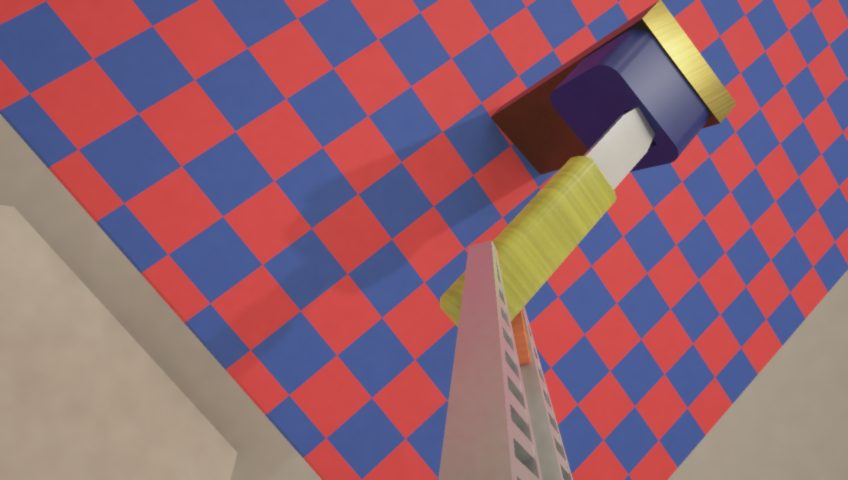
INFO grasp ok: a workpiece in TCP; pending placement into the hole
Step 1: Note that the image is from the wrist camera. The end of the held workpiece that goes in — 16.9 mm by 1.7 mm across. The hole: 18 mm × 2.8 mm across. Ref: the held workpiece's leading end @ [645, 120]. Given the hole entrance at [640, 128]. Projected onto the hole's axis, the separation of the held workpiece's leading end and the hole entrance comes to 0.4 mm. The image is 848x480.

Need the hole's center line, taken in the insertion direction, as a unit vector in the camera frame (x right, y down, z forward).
[0.67, -0.71, 0.21]
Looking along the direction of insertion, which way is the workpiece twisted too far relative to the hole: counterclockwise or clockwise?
clockwise
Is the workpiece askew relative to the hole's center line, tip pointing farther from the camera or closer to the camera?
farther
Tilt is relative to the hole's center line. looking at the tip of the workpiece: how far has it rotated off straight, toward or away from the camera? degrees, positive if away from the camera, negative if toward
+2.3°
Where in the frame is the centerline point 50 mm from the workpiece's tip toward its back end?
[563, 211]
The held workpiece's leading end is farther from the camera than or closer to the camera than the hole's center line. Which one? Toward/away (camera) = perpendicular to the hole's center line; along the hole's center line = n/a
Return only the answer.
closer
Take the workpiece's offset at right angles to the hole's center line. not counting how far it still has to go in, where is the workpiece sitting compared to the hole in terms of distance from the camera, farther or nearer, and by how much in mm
nearer, 5.4 mm
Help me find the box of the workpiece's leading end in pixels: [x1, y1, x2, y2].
[636, 106, 655, 134]
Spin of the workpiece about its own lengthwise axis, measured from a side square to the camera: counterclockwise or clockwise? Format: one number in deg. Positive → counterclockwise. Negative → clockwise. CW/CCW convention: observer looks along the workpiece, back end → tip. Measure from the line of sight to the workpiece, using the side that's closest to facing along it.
-28.2
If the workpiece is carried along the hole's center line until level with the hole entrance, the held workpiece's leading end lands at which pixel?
[646, 119]
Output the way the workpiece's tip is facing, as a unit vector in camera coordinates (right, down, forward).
[0.68, -0.69, 0.25]
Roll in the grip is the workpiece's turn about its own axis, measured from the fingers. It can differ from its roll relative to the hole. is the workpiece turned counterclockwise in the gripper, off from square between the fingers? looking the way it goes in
yes
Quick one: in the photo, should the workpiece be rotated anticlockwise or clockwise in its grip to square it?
It should be rotated clockwise in its grip.
